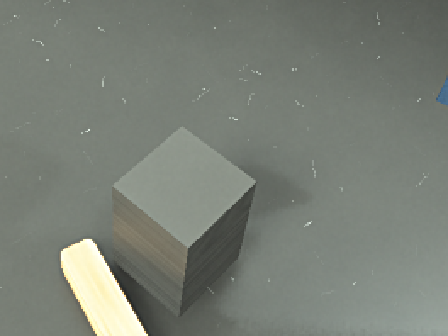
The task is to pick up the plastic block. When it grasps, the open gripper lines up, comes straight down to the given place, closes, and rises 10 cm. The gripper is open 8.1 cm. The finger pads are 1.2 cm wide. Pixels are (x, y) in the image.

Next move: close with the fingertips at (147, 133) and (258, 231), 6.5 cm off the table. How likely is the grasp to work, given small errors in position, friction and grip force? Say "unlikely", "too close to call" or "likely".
likely
